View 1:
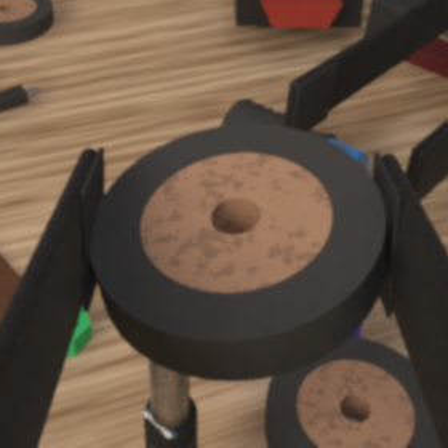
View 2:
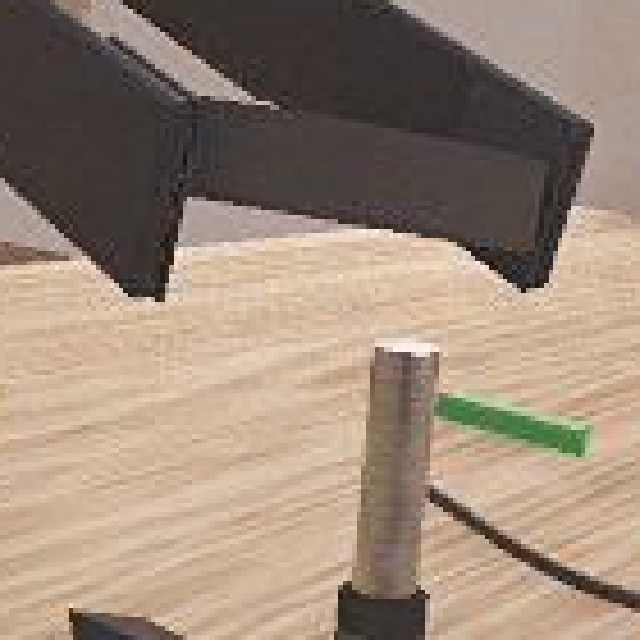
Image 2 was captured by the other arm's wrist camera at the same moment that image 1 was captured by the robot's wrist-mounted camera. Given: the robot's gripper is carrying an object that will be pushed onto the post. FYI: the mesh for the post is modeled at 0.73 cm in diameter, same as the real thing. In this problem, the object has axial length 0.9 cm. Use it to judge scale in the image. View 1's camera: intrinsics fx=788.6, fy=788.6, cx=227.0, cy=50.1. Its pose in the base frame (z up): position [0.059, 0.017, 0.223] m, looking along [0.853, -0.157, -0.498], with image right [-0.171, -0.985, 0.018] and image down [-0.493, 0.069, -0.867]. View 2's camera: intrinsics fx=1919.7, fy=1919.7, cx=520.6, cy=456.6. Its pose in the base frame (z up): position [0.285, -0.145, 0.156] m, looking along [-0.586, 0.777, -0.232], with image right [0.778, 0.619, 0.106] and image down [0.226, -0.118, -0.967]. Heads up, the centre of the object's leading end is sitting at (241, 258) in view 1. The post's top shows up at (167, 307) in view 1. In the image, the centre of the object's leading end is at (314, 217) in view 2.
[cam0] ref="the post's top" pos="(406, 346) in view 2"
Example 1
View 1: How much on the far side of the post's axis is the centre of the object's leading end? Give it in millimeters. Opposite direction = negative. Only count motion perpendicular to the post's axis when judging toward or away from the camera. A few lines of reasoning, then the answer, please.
View 1: leading end at (241, 258), post at (167, 307)
View 2: leading end at (314, 217), post at (406, 346)
Let g be the gap along the axis, d the offset away from view 1's camera, and s the offset to the right in view 1
s ≈ 12.1 mm
In view 1 it looks 6.9 mm out along the axis: 0.67 g + 0.74 d - 0.05 s = 6.9
In view 2 it looks 12.2 mm out along the axis: 0.98 g - 0.14 d - 0.12 s = 12.2
Solving: g = 13.6 mm, d = -2.2 mm
=> -2.2

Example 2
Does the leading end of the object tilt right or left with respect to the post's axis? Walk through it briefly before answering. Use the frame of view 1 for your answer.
Leading end at (241, 258)
10 mm back along its center line: (235, 212)
If it were straight, that would be at (243, 209)
The difference has a component of 8.5 px left
At about 6.57 px/mm, that's 8.5 / 6.57 = 1.3 mm
Its top leans asin(1.3 / 10) = 7° that way, so its leading end points right
=> Right

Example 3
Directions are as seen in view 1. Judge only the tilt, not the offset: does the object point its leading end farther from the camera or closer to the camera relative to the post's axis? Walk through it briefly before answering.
If it were straight, the object would be seen about 45° from end-on
It's seen about 43° from end-on
Its top leans 45 - 43 = 2° closer to the camera, so its leading end points farther from the camera
=> Farther

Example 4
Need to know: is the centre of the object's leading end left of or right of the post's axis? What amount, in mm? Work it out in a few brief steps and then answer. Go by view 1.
Leading end at (241, 258), post at (167, 307)
Gap along the axis ≈ 13.5 mm
Pushed straight on, it lands at (239, 317)
Its miss has a component of 71.8 px right
Scale that way ≈ 5.95 px/mm
Offset = 71.8 / 5.95 = 12.1 mm
=> 12.1 mm right
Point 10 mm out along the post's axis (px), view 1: (166, 264)
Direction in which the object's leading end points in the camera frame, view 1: [0.11, 0.84, 0.54]
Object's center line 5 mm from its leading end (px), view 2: (322, 168)
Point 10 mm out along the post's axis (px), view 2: (415, 253)
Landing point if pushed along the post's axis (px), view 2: (304, 347)
